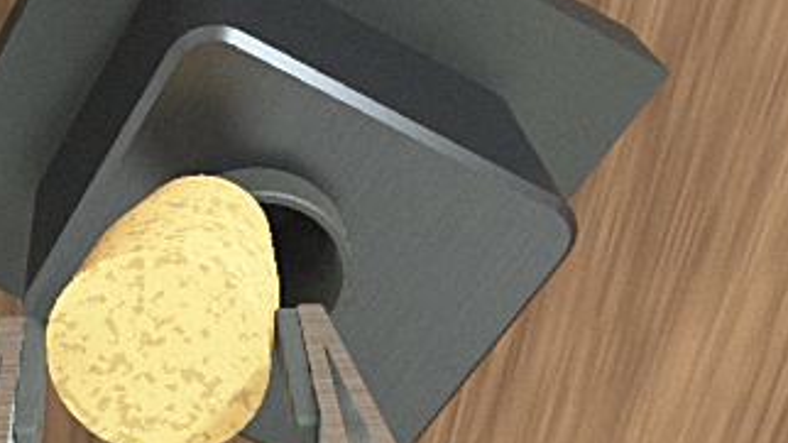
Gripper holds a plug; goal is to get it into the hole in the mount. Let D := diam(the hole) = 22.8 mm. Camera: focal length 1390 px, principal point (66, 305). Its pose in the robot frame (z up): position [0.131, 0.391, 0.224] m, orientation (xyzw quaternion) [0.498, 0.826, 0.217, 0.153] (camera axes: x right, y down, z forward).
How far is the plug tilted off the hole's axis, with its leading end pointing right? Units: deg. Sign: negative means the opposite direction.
10
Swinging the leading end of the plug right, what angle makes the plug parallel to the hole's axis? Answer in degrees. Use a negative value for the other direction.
-10
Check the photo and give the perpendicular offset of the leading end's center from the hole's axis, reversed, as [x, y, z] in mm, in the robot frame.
[5.4, 11.5, 0.0]
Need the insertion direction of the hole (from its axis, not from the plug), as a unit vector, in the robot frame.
[0.00, 0.00, -1.00]
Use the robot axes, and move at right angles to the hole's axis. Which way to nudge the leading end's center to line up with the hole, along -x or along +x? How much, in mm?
+x, 5.4 mm
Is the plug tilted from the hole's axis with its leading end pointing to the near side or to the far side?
far side
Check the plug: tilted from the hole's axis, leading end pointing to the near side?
no
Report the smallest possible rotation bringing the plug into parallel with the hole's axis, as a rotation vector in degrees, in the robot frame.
[-13, 0, 0]
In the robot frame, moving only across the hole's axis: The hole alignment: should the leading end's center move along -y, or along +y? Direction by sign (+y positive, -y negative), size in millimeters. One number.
11.5
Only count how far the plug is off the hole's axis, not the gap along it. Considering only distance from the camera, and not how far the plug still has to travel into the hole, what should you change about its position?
Move it farther from the camera
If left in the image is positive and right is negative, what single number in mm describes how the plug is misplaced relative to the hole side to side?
+5.9 mm
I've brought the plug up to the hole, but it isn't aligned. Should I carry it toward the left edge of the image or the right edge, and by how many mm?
The right edge, 5.9 mm
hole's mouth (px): (255, 280)
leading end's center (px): (202, 239)
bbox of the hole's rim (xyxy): [169, 202, 343, 352]
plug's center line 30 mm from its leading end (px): (160, 345)
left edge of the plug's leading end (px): (137, 244)
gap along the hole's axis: 7.9 mm
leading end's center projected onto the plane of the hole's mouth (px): (199, 210)
